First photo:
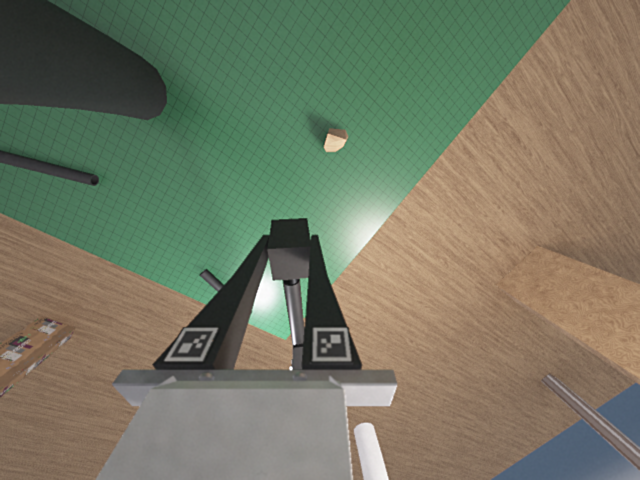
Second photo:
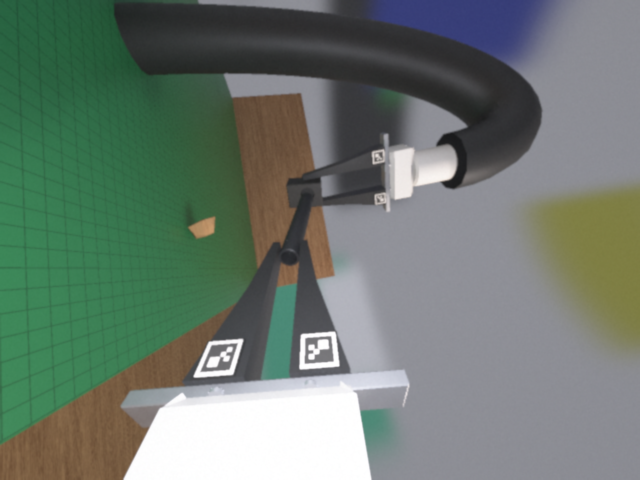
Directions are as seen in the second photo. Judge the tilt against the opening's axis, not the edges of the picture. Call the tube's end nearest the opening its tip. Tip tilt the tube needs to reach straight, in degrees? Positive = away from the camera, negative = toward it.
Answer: +2°

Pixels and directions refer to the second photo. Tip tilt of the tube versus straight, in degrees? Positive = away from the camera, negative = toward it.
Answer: -2°

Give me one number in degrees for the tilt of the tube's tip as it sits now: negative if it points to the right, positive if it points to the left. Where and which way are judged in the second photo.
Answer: -4°

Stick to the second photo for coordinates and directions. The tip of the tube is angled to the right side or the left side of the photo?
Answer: It is angled to the right side.

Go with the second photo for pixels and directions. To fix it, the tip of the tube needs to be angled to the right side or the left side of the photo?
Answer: It needs to be angled to the left side.
